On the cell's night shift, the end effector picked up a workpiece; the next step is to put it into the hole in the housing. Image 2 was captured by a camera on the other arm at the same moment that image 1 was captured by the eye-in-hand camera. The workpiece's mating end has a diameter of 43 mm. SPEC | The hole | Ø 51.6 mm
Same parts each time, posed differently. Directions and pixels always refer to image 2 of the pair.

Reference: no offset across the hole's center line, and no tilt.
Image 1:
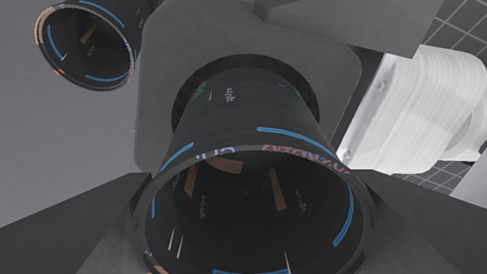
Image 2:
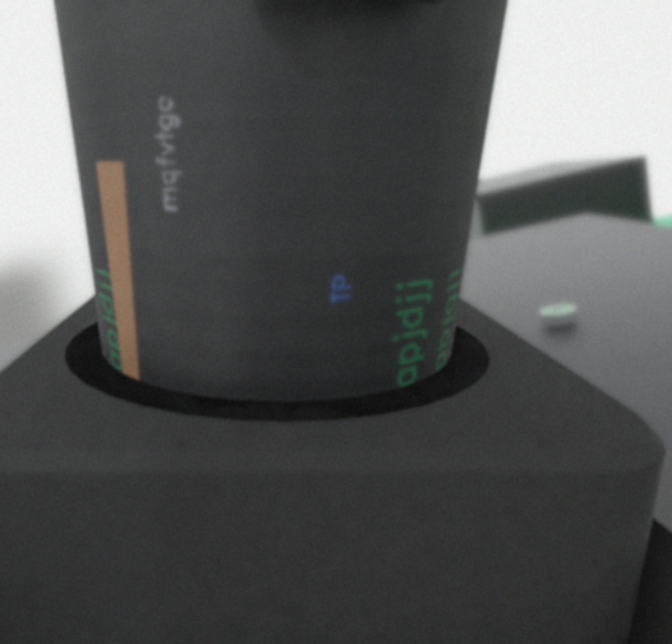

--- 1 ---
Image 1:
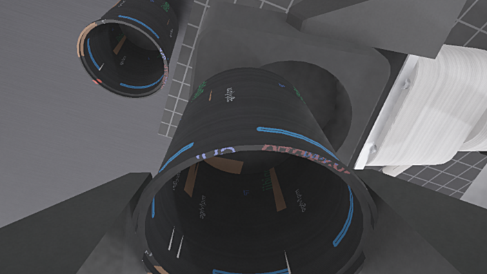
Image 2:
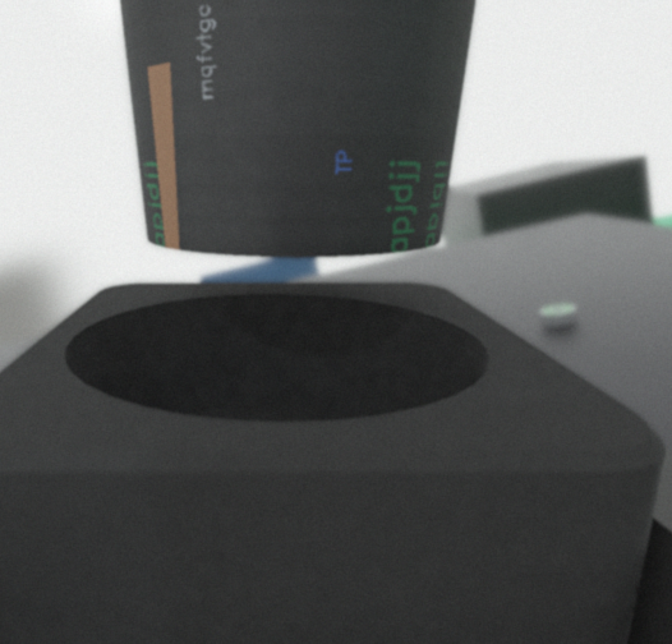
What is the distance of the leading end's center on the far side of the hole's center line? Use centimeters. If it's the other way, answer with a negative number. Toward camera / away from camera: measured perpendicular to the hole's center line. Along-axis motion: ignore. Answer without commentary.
1.7
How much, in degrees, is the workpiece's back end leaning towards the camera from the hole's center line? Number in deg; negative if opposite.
0
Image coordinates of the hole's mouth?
(274, 337)
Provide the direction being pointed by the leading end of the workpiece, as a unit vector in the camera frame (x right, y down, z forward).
[0.00, 0.96, 0.26]

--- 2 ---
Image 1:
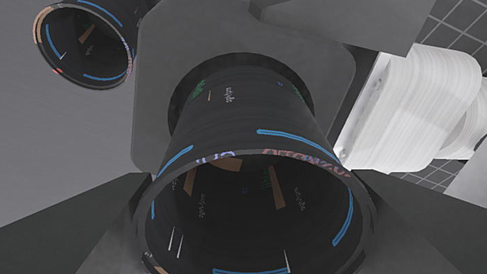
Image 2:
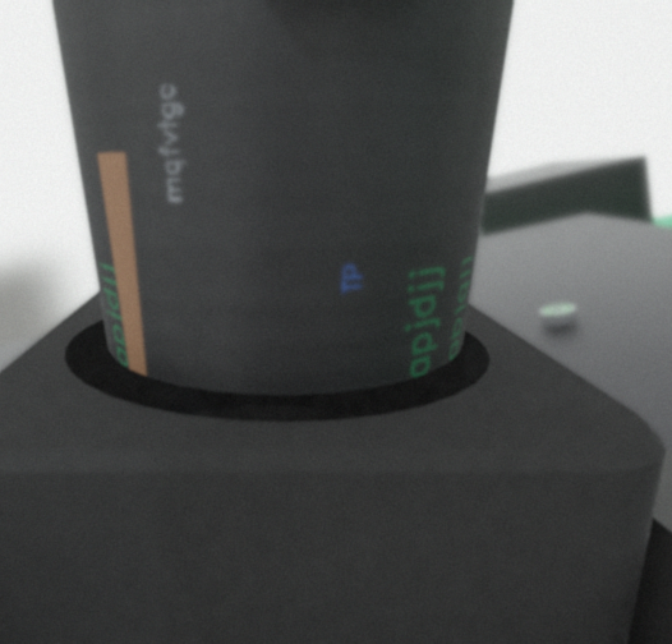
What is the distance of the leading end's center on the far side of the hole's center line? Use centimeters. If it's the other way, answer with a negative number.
-0.1
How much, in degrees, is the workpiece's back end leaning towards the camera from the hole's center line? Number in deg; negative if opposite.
1
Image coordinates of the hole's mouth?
(274, 337)
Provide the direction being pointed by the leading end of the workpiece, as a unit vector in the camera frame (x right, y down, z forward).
[0.02, 0.96, 0.28]

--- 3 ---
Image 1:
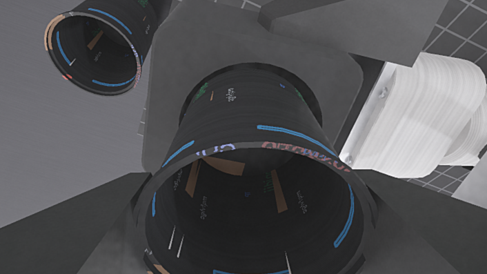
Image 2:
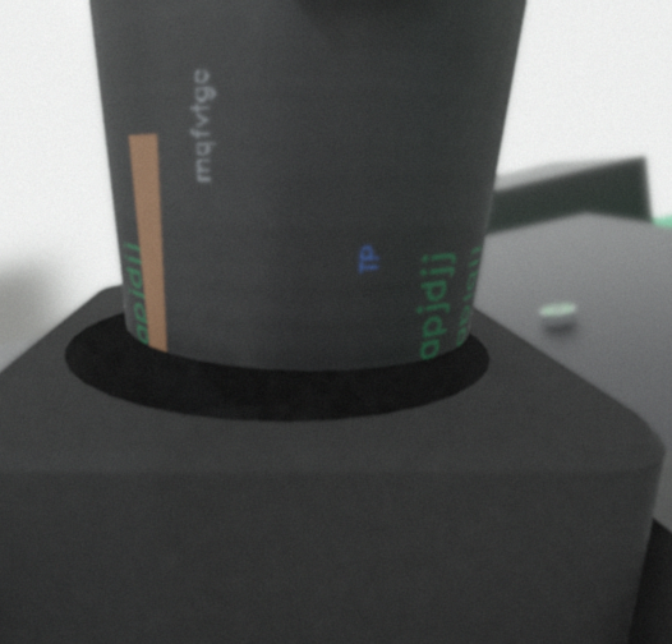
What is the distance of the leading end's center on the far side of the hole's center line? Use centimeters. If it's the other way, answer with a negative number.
0.2
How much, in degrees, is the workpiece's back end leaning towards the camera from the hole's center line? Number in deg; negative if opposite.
-1
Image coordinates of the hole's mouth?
(274, 337)
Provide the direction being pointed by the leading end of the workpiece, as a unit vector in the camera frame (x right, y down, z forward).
[-0.01, 0.97, 0.26]

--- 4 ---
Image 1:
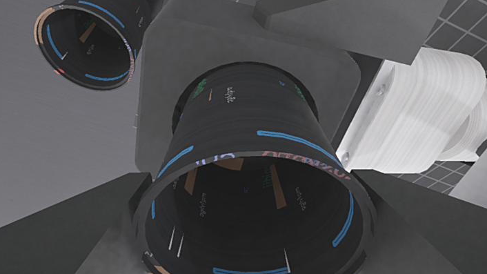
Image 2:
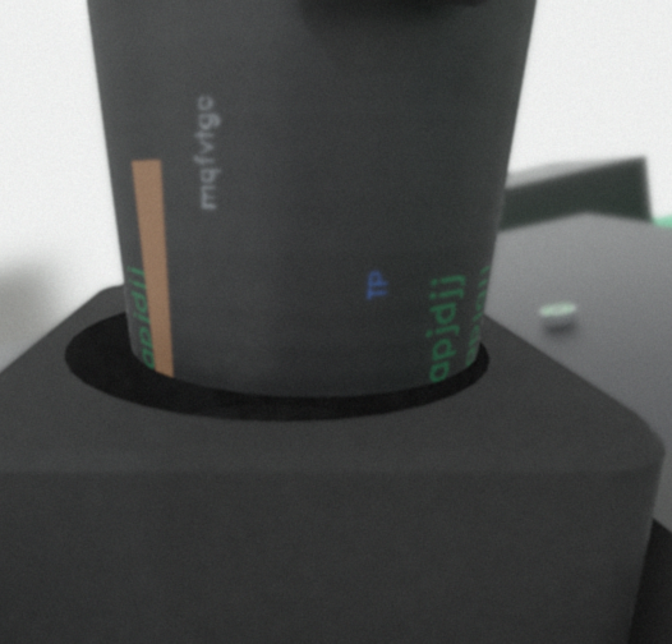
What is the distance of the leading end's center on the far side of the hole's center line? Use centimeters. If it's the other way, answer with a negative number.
0.1
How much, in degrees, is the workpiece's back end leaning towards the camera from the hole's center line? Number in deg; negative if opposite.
0
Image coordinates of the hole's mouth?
(274, 337)
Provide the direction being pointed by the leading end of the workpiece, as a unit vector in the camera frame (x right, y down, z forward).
[0.01, 0.97, 0.26]

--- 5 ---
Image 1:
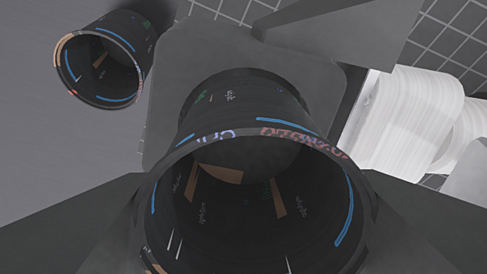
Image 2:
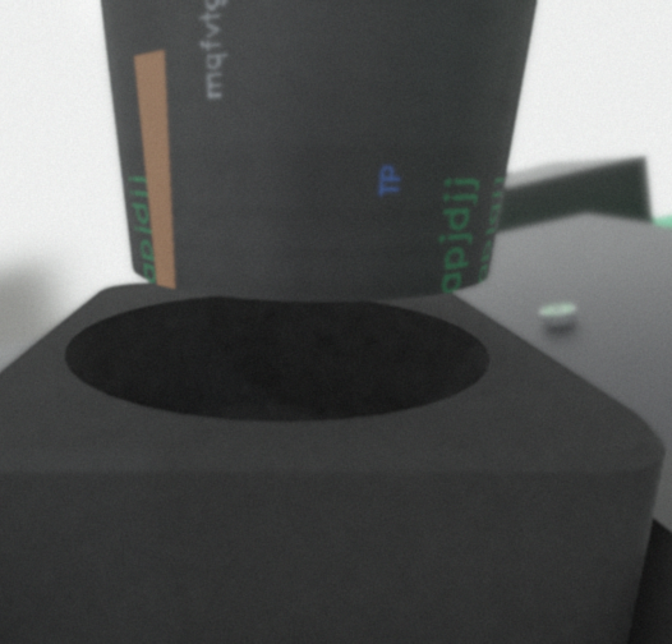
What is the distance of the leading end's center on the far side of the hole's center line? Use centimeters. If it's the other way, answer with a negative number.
0.1
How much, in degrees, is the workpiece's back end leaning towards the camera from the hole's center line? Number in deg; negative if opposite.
0
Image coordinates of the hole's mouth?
(274, 337)
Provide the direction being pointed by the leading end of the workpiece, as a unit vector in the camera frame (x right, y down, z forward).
[0.00, 0.96, 0.26]
